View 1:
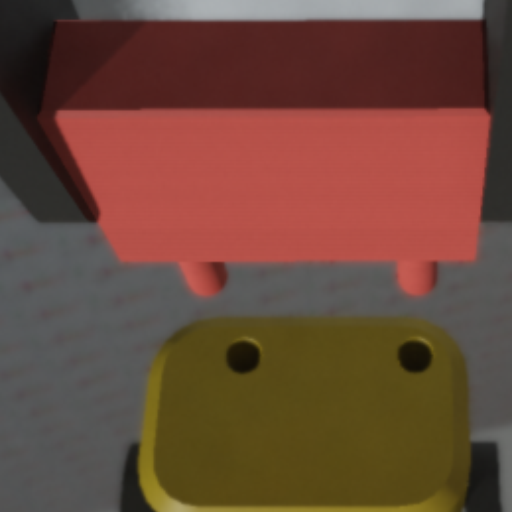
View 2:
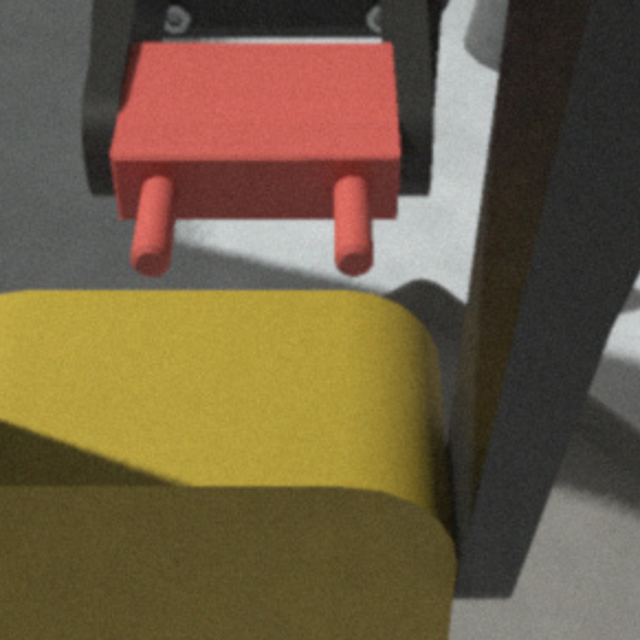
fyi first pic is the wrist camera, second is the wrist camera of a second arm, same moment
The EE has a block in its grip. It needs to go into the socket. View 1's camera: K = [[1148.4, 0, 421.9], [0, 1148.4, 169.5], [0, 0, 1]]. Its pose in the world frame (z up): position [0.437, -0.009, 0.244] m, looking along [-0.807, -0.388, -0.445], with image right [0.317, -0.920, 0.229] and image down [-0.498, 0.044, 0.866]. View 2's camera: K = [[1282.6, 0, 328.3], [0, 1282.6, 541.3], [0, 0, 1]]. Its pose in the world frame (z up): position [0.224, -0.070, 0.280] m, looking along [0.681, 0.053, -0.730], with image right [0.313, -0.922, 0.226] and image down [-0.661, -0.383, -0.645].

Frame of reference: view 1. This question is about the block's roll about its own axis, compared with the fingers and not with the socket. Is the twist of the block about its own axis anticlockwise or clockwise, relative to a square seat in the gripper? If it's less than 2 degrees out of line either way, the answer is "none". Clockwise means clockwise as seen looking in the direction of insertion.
none
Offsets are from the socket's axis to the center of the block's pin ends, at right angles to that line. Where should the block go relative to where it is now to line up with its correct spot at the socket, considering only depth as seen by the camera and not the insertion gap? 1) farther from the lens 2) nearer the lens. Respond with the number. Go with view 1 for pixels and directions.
1
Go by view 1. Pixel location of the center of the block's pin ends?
(313, 279)
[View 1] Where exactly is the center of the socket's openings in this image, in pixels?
(329, 355)
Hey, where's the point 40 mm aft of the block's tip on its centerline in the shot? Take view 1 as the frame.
(266, 66)
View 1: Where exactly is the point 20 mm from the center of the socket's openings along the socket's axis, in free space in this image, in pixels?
(317, 296)
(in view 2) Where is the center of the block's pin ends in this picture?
(252, 264)
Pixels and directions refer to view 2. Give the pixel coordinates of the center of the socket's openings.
(236, 460)
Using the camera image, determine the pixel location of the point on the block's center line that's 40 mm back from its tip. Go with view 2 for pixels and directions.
(263, 74)
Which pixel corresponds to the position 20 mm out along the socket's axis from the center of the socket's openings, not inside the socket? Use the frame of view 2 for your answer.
(246, 322)
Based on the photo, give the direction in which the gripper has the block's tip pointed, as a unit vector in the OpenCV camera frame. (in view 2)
[0.00, 0.74, -0.67]
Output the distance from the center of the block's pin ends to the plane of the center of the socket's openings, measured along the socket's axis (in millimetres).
28.1 mm
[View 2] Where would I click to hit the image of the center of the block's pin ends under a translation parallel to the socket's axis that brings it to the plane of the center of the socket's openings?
(239, 450)
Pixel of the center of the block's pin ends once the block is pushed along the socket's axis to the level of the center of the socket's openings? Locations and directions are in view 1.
(331, 365)
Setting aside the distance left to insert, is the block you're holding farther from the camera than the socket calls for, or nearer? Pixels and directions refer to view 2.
Nearer
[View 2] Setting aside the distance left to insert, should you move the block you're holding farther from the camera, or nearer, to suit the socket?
Farther
